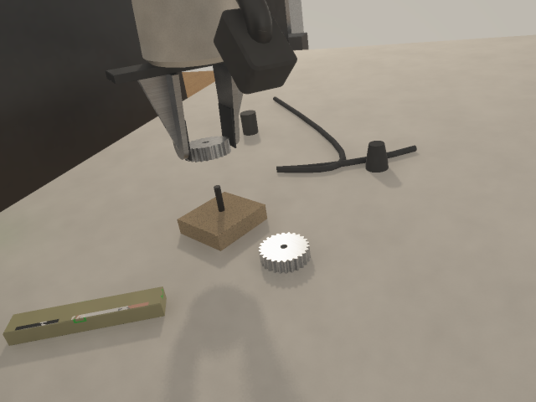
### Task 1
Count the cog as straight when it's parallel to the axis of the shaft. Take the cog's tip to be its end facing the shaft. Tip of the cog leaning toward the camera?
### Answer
Yes

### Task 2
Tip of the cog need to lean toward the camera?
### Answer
No

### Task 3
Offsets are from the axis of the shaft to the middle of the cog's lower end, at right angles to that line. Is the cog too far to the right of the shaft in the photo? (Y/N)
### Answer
N
